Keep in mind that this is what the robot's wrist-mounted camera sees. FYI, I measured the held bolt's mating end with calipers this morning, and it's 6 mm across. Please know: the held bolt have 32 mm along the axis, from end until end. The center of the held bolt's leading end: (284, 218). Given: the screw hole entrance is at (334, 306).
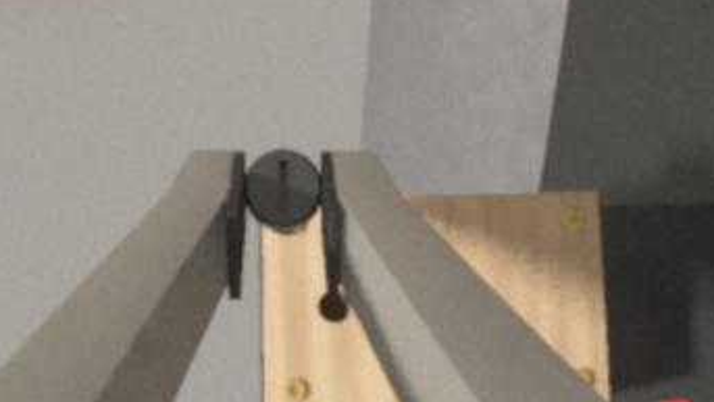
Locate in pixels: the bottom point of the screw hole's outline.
(334, 323)
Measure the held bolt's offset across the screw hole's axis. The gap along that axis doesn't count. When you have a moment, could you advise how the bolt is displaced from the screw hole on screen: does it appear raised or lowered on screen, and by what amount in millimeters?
Raised, 13.6 mm
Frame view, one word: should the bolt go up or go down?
down
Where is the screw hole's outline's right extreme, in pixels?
(351, 306)
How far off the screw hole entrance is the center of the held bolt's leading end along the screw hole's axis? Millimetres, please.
Can't tell exactly when looking along the axis: probably 4 to 26 mm. A look from the side would help.
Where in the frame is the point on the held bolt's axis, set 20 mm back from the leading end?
(283, 200)
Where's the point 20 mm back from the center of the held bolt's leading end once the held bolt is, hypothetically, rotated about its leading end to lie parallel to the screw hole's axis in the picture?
(283, 200)
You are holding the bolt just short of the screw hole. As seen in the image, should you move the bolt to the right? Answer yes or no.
Yes
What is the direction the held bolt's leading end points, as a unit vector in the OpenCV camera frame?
[-0.12, 0.32, 0.94]
